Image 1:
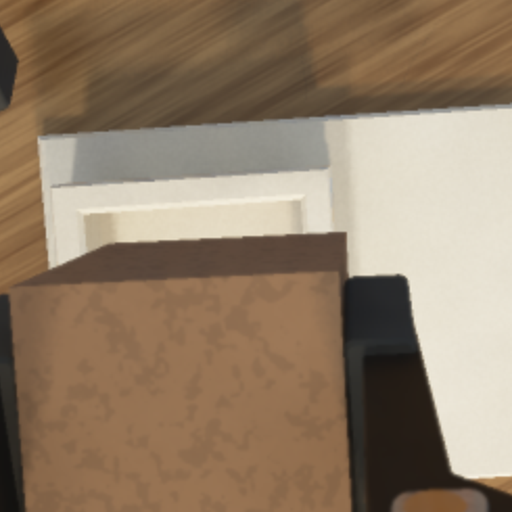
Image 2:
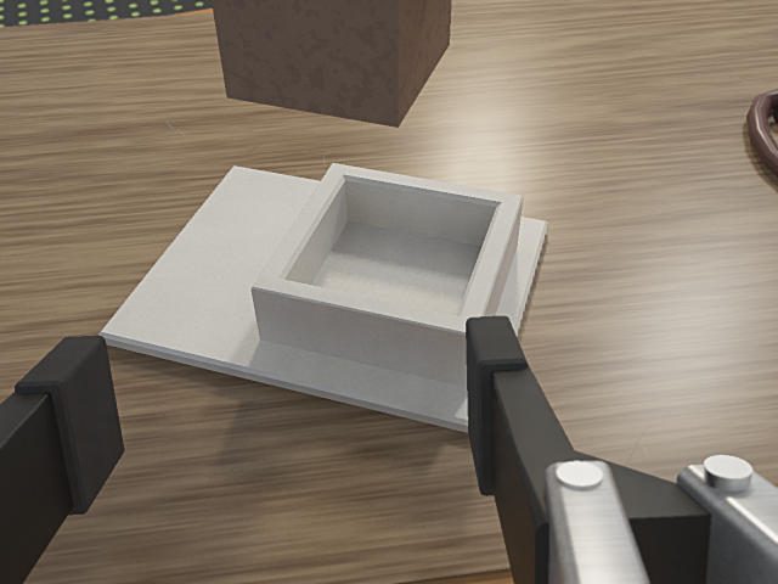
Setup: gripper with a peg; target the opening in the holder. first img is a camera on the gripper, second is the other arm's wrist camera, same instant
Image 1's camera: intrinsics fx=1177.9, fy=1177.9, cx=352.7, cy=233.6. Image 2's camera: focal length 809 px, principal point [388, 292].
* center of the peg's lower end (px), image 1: [234, 354]
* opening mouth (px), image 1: [199, 315]
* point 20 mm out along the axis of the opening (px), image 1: [182, 335]
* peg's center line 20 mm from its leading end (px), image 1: [216, 386]
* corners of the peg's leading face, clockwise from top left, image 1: [109, 243], [346, 231], [358, 464], [125, 475]
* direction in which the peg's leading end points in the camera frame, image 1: [0.01, -0.09, 1.00]
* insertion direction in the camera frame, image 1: [0.00, -0.08, 1.00]
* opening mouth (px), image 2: [395, 238]
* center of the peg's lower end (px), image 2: [343, 70]
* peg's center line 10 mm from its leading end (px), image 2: [341, 18]
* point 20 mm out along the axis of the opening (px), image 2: [394, 160]
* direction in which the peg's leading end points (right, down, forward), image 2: [0.01, 0.73, 0.68]
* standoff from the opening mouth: 38 mm
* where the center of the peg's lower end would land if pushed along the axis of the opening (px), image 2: [353, 229]
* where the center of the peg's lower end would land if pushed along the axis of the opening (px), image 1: [257, 313]

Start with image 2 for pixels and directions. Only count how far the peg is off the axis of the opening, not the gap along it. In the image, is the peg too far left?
Yes

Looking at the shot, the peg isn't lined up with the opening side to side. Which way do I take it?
Right

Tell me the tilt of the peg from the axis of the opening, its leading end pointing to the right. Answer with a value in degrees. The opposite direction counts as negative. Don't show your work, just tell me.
-0.5
